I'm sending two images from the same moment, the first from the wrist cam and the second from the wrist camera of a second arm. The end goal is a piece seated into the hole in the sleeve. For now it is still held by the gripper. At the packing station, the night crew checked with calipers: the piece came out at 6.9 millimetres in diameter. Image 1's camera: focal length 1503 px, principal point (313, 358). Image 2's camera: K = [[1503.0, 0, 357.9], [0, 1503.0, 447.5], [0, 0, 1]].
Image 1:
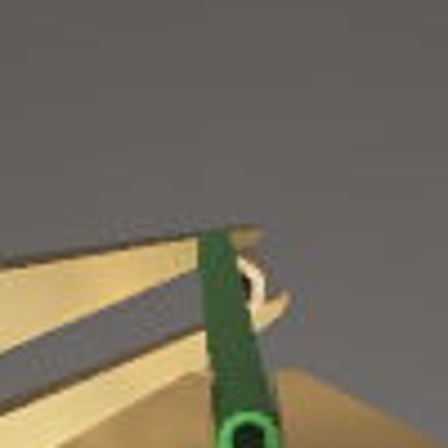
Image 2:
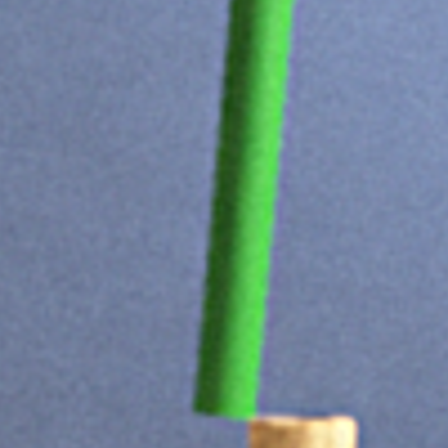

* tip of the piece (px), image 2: (223, 416)
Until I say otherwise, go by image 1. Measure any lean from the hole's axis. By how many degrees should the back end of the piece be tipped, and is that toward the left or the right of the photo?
2.4°, toward the left.
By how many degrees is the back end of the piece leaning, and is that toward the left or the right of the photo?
2.4°, toward the right.
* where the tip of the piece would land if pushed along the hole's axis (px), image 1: (215, 246)
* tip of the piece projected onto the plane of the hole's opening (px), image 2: (223, 419)
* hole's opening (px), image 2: (301, 420)
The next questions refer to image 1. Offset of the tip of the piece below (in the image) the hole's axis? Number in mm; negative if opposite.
-8
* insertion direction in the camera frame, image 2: [-0.01, 1.00, 0.06]
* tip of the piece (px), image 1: (214, 247)
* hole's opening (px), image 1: (233, 289)
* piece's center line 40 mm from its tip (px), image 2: (255, 57)
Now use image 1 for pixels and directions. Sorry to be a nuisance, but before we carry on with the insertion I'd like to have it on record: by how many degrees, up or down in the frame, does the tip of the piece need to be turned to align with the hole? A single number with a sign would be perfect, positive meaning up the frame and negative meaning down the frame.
-4.2°
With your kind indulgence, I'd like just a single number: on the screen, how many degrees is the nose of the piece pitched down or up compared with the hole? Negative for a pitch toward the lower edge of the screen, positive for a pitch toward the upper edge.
+4.2°
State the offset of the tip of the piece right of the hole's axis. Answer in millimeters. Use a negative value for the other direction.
-3
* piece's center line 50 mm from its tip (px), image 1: (224, 304)
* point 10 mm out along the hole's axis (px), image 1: (233, 297)
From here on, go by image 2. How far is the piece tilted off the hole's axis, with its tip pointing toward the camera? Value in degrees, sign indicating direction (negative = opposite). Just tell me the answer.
+0.4
